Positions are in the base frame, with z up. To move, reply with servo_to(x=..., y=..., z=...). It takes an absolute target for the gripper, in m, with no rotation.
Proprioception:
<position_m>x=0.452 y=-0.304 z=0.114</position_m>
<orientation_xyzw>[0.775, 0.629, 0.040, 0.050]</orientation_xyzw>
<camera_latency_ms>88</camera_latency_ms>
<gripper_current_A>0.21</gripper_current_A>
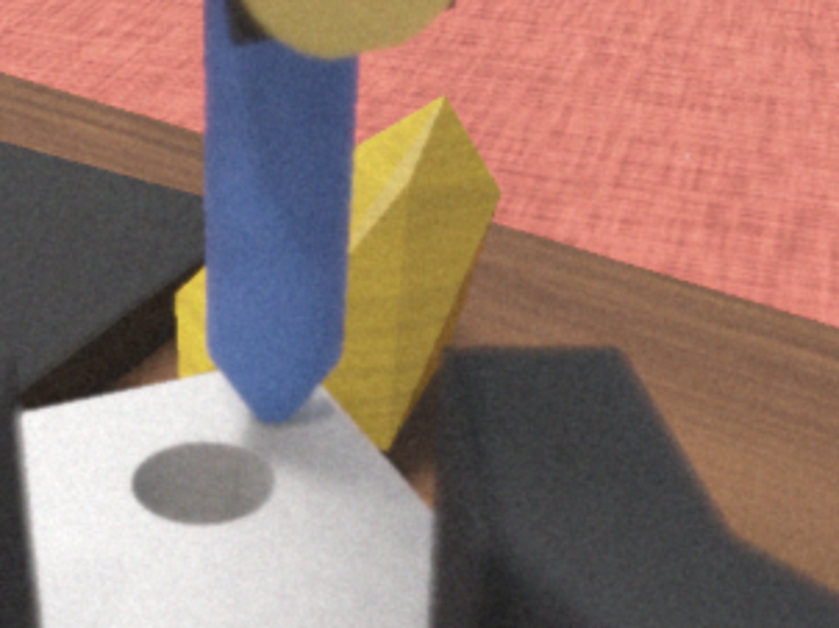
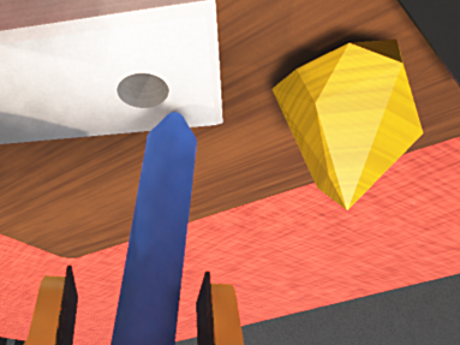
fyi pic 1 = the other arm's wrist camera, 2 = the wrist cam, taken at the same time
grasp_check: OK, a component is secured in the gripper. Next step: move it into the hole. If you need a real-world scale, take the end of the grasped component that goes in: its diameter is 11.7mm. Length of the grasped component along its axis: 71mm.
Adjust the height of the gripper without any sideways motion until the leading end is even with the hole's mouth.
servo_to(x=0.452, y=-0.304, z=0.113)
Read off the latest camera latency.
88 ms
